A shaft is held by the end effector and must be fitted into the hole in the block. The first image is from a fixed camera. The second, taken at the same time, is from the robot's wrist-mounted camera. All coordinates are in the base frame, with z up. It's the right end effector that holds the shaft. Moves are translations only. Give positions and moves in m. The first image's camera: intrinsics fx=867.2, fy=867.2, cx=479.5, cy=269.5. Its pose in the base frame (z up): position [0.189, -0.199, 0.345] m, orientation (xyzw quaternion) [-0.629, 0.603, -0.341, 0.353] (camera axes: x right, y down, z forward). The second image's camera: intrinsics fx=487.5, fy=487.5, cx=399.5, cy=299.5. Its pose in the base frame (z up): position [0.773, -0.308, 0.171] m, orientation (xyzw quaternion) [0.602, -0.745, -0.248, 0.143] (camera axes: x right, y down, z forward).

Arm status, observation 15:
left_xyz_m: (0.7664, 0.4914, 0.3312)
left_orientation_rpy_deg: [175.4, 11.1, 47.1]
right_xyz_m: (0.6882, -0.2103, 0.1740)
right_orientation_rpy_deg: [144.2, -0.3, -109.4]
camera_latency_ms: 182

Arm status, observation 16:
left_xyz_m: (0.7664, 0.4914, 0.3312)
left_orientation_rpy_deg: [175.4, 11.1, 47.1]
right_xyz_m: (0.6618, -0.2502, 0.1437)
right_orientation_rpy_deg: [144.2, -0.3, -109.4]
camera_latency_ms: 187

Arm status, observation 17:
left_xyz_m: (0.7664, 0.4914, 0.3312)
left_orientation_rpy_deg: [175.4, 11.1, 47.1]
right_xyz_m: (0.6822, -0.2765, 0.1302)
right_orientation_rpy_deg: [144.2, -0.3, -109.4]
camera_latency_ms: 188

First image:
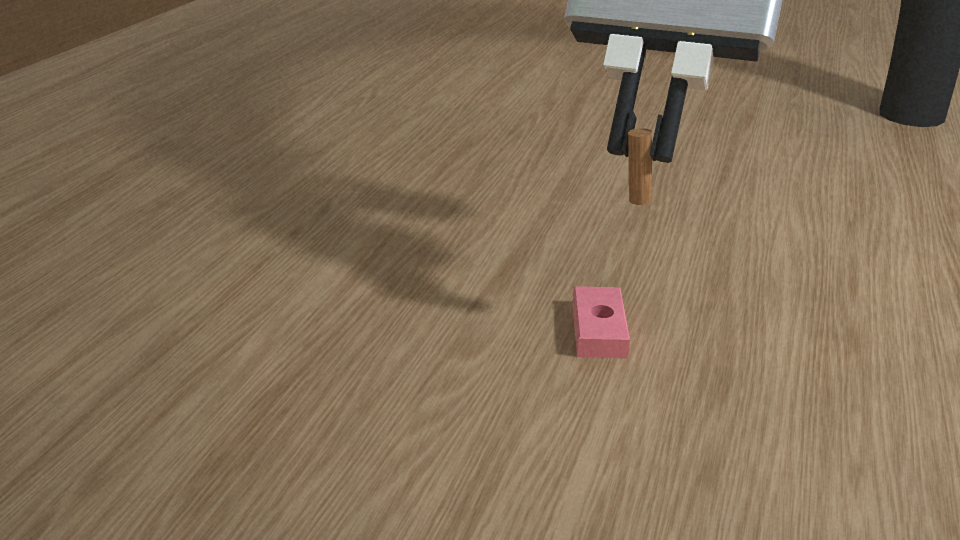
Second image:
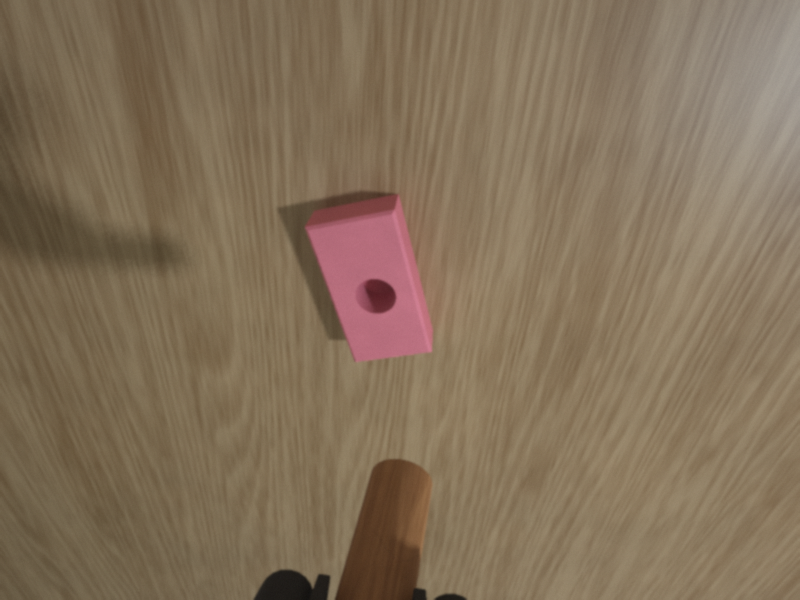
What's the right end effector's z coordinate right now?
0.1302
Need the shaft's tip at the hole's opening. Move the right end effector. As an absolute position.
(0.6815, -0.2590, 0.0459)
